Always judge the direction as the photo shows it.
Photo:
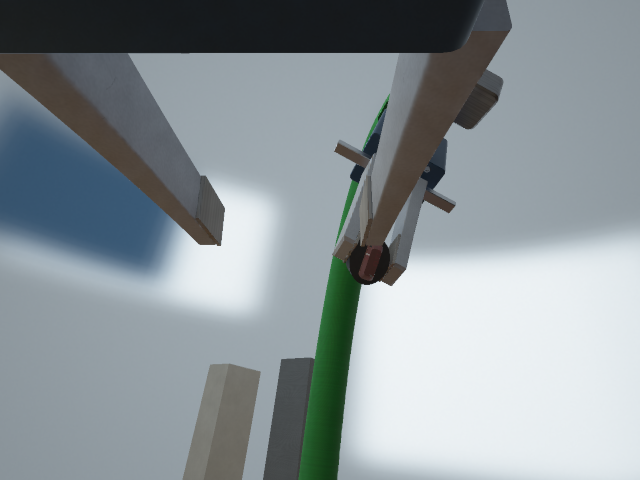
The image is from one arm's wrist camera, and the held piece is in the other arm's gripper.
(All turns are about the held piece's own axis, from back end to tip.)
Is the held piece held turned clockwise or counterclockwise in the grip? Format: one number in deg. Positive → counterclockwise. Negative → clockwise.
9

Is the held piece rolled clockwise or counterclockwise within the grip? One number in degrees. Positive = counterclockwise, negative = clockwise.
9
